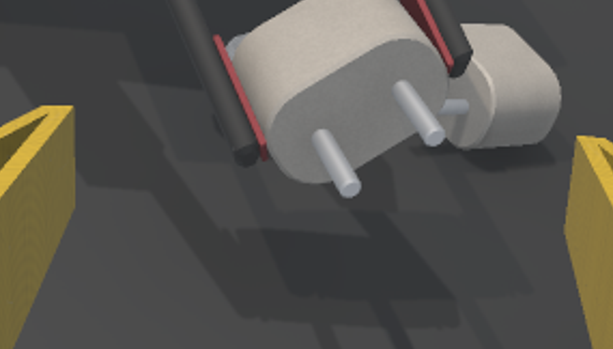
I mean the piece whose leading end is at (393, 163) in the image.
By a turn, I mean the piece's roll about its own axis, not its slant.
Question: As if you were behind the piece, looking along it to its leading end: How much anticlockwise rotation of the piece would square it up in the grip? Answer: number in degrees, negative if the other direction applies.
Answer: +11
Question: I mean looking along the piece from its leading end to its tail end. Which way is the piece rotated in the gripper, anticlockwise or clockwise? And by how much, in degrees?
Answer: Anticlockwise, 11 deg
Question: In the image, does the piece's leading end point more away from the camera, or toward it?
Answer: Toward
